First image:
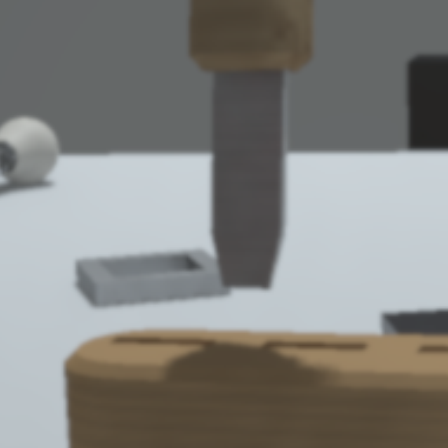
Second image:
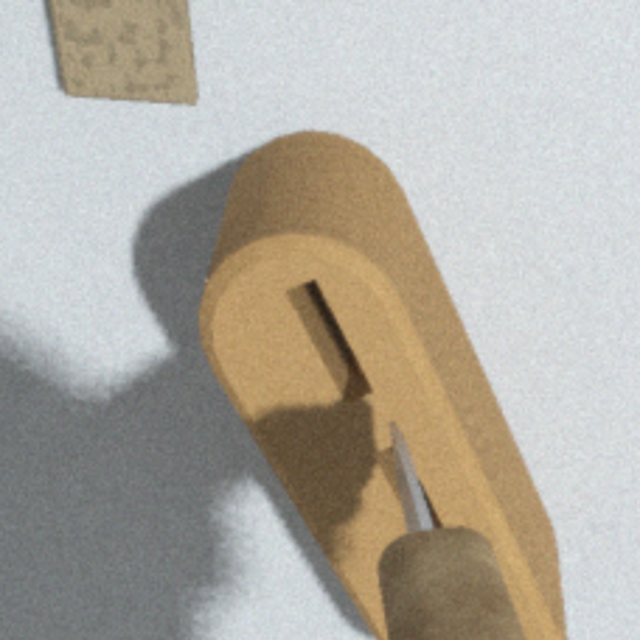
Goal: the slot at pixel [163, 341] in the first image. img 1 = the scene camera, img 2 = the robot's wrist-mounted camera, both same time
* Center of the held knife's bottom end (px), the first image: (246, 288)
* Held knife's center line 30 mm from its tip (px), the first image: (250, 78)
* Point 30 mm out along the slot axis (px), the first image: (153, 133)
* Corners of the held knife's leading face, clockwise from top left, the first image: (222, 287), (225, 287), (271, 289), (268, 289)
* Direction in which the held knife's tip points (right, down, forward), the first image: [-0.02, 1.00, 0.00]
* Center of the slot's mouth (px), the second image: (330, 343)
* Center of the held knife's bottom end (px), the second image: (395, 452)
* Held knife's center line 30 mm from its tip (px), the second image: (436, 586)
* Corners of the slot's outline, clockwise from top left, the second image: (284, 290), (315, 278), (374, 392), (345, 403)
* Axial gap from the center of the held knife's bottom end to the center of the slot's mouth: 7.3 mm
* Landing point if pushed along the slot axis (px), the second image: (396, 420)
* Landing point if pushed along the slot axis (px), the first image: (248, 338)
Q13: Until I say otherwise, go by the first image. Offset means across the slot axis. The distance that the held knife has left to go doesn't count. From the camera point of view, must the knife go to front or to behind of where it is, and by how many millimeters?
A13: To behind, 1.2 mm
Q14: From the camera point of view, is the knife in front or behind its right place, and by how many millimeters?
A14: In front, 1.2 mm
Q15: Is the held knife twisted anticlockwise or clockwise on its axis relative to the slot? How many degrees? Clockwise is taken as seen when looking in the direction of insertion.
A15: Clockwise, 18°
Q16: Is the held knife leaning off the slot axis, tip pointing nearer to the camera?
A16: Yes
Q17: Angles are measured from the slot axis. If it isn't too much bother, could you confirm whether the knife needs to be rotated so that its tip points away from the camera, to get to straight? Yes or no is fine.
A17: Yes
